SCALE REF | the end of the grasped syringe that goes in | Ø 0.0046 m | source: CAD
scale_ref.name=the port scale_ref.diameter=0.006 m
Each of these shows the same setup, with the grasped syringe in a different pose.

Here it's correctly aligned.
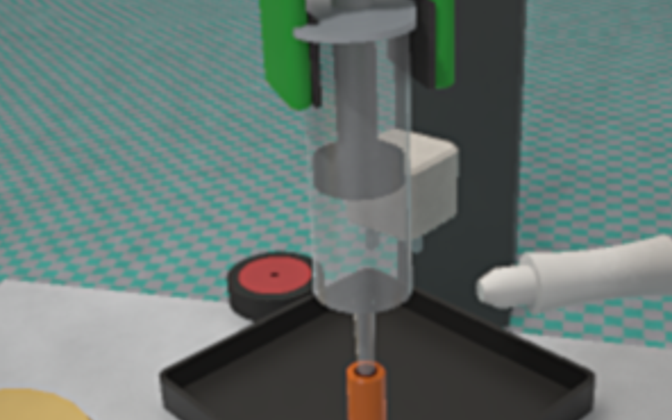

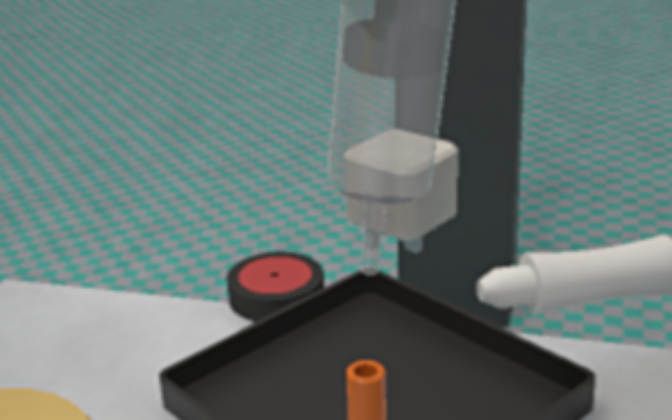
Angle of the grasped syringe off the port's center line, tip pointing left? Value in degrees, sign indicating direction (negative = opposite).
7
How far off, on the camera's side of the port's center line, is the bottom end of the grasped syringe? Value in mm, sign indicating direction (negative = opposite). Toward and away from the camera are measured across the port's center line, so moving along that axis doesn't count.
1
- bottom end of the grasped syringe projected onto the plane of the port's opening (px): (372, 372)

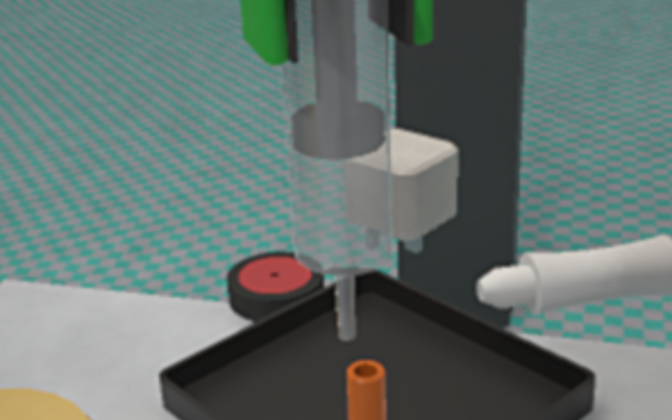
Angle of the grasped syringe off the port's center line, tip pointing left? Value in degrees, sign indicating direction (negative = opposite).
0
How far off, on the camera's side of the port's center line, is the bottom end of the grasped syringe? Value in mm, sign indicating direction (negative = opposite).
-1
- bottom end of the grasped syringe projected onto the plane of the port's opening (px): (348, 368)
